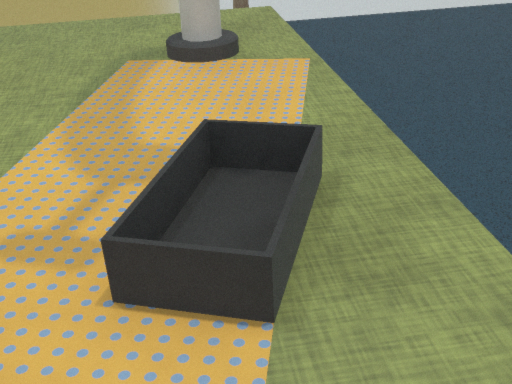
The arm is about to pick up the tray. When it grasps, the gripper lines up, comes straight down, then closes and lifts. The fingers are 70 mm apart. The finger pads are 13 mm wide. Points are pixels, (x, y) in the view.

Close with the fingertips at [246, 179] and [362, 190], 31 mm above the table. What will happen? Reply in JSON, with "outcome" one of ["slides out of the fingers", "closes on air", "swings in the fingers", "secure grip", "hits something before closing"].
{"outcome": "secure grip"}
